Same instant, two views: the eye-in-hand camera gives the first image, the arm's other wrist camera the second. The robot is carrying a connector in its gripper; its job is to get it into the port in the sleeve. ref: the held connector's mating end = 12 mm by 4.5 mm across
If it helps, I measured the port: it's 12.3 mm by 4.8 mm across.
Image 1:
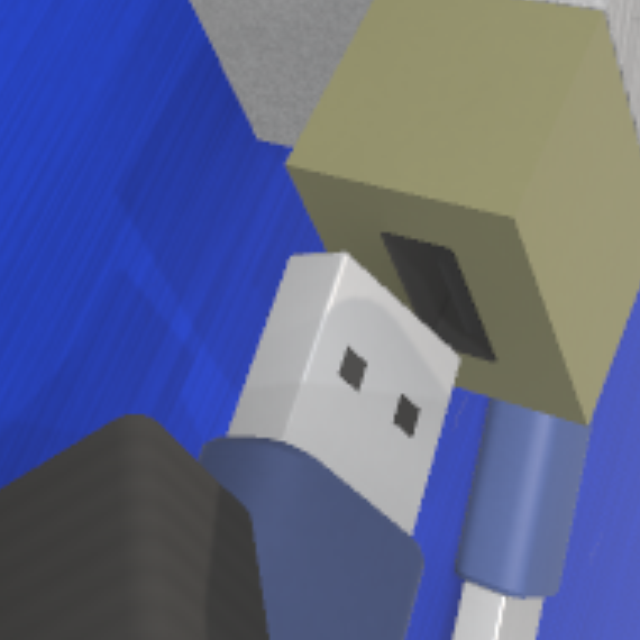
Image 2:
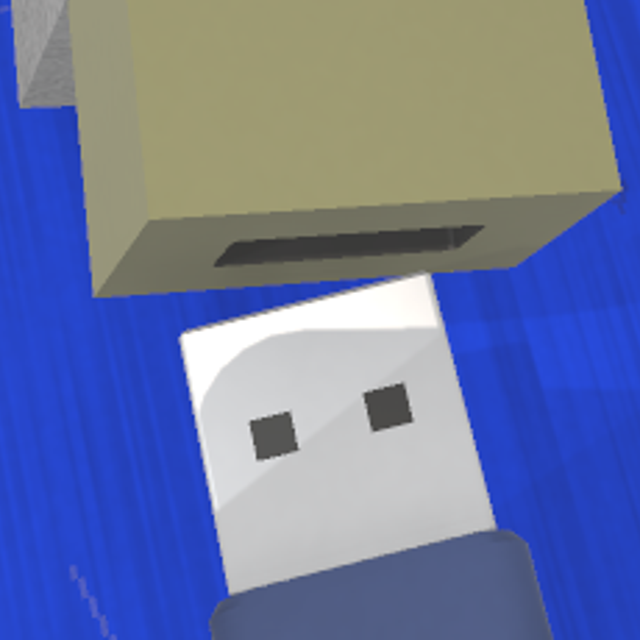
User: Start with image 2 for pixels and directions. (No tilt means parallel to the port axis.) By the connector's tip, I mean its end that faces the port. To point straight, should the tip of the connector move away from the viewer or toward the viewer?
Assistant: toward
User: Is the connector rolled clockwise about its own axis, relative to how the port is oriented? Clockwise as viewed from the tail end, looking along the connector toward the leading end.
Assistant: no
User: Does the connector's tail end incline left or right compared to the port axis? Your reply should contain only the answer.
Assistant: right
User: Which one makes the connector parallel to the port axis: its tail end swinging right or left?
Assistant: left
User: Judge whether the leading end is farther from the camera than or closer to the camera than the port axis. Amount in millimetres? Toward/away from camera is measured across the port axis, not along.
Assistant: farther, 2.1 mm
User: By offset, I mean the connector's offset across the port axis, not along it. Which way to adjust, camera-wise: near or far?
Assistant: Near.
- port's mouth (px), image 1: (439, 298)
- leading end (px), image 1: (377, 304)
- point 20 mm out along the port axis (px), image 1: (301, 606)
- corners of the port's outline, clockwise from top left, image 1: (378, 230), (452, 248), (498, 364), (428, 343)
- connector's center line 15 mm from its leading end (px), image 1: (300, 547)
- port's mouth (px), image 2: (348, 245)
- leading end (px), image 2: (308, 312)
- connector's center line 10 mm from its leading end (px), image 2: (357, 527)
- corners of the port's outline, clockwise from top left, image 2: (233, 241), (488, 224), (456, 250), (210, 267)
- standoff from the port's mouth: 2.4 mm
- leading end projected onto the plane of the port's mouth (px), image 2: (301, 262)
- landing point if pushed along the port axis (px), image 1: (392, 272)
